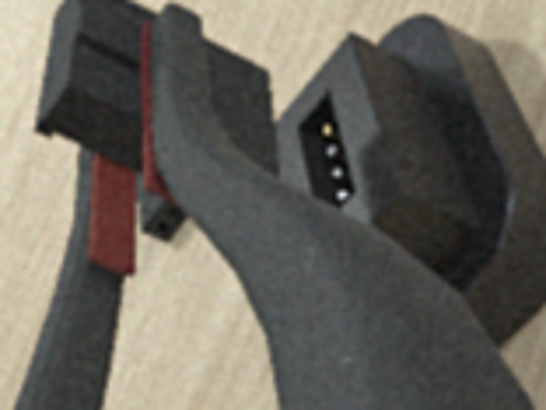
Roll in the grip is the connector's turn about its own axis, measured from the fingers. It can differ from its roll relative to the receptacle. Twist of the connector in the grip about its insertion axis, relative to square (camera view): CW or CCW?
CW
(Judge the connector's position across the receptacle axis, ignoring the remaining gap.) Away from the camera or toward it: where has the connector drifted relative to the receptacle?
Toward it
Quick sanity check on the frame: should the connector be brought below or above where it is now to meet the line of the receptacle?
Above
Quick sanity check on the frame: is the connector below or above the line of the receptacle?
Below
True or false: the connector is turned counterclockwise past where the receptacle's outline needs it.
False
